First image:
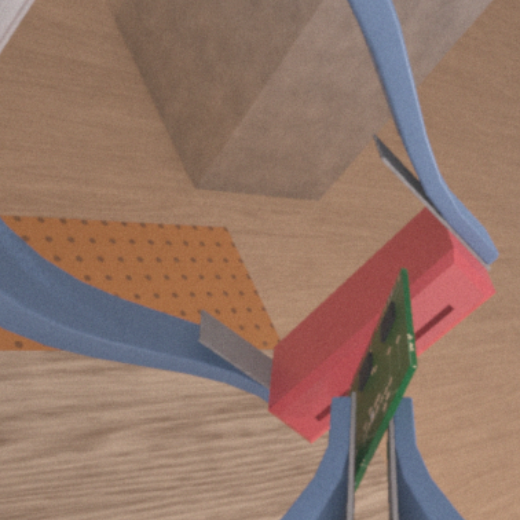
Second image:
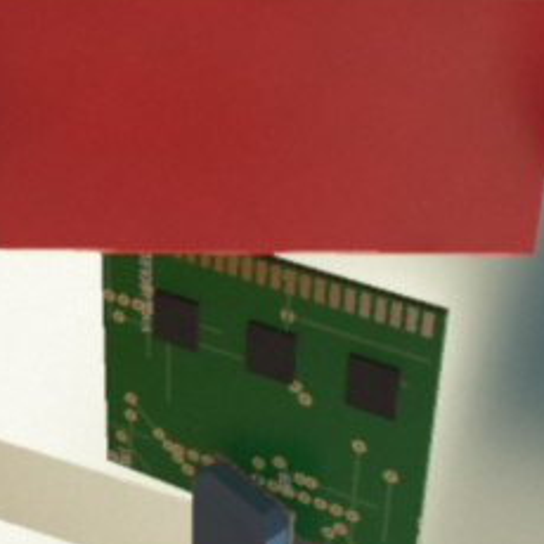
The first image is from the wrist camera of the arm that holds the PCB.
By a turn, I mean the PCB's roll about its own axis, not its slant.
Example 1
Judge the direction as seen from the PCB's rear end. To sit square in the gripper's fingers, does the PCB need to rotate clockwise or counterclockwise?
Counterclockwise
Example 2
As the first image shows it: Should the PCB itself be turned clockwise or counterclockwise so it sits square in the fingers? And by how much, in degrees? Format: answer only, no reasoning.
21 degrees counterclockwise
